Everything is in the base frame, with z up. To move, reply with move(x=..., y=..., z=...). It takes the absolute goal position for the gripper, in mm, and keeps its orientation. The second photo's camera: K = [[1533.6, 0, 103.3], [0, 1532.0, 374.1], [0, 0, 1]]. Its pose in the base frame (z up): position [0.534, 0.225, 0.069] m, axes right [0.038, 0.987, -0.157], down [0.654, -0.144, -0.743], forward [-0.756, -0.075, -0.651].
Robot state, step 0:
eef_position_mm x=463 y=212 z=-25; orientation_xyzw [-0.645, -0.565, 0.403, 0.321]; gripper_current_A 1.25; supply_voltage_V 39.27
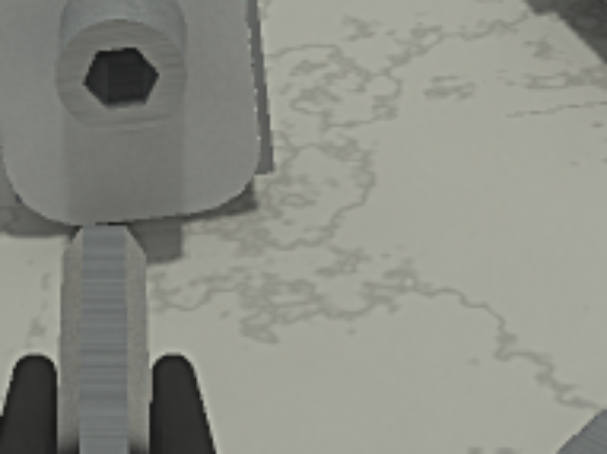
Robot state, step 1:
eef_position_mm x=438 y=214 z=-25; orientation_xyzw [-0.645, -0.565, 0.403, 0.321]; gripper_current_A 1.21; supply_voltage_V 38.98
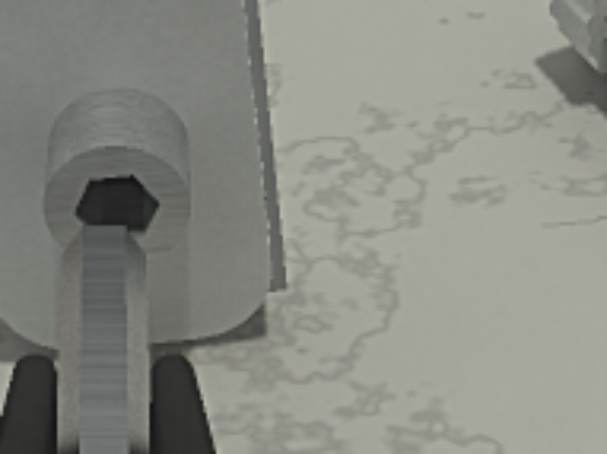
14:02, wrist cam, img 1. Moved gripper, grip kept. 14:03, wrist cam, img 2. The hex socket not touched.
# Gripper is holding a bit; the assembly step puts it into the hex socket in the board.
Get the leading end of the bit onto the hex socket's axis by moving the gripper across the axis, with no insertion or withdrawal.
move(x=438, y=216, z=-23)
